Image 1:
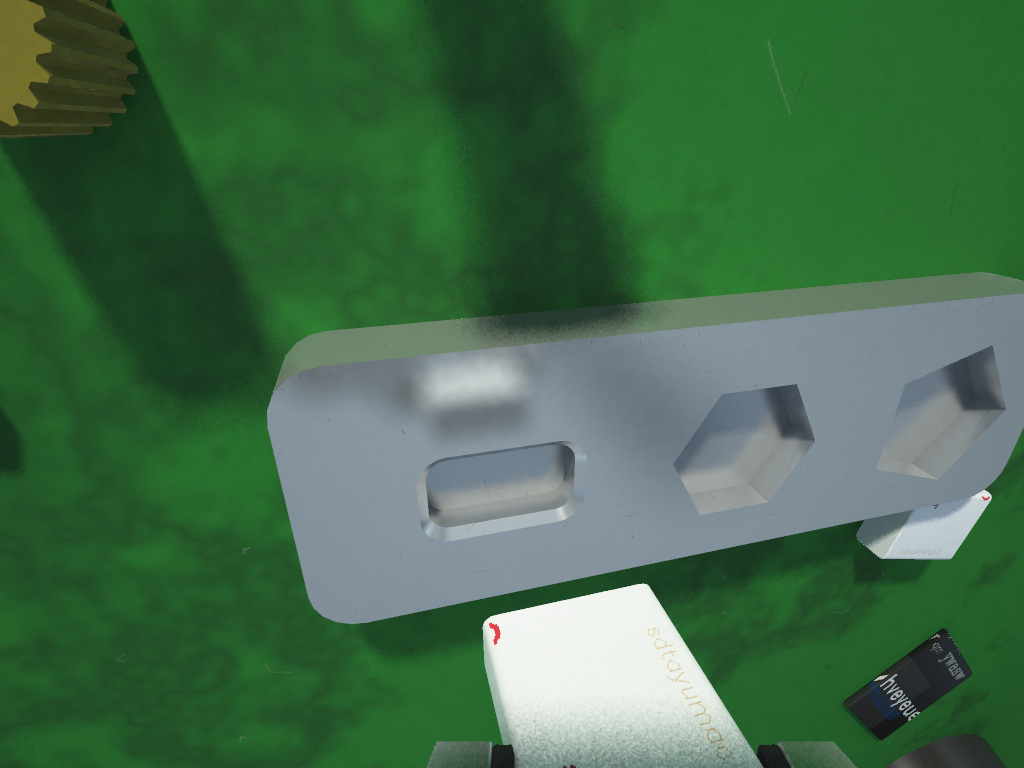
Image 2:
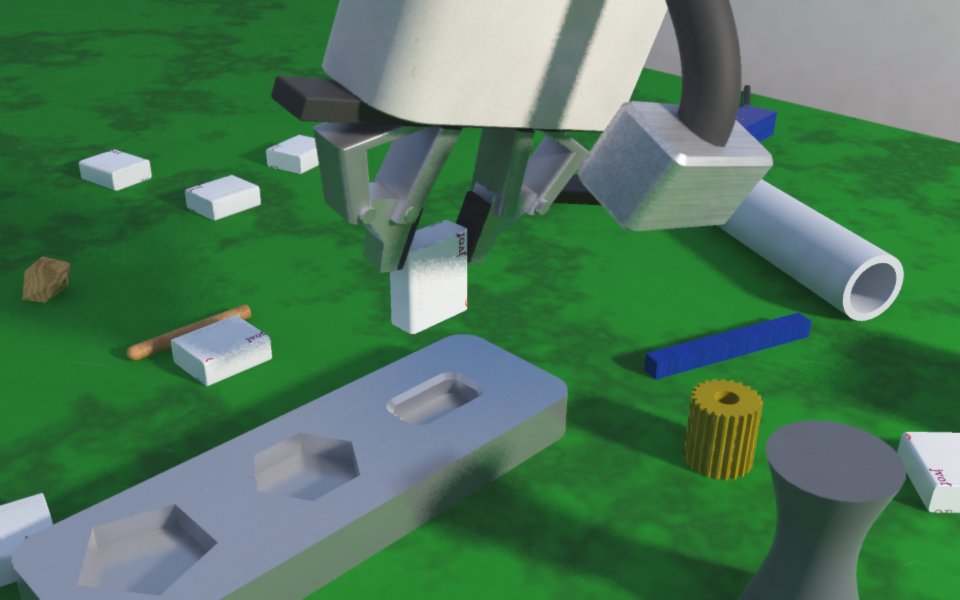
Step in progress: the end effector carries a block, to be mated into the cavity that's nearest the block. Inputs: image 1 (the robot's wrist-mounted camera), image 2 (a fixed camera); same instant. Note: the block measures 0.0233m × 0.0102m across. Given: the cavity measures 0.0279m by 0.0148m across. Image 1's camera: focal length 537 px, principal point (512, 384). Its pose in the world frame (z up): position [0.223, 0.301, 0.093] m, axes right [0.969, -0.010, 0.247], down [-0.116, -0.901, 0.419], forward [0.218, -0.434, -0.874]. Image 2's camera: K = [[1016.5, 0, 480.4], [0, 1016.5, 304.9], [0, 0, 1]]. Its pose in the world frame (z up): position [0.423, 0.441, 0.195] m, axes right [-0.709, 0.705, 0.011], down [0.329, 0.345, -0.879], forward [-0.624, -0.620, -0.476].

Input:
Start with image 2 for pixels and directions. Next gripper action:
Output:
It's lined up and straight, so guide it straight in.
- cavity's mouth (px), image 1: (505, 491)
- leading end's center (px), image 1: (567, 624)
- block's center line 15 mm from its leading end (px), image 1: (613, 734)
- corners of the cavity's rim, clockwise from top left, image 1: (425, 469), (579, 446), (575, 511), (431, 537)
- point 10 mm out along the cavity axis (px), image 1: (519, 527)
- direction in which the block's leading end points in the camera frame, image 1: [-0.25, -0.42, 0.87]
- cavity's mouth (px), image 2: (435, 397)
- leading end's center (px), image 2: (429, 316)
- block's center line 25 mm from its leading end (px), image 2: (428, 241)
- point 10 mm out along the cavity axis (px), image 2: (435, 370)
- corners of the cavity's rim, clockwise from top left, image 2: (386, 405), (451, 372), (483, 389), (418, 424)
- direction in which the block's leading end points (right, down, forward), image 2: [-0.01, 0.88, 0.48]
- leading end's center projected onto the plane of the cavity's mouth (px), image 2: (431, 398)
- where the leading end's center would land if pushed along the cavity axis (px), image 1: (512, 493)
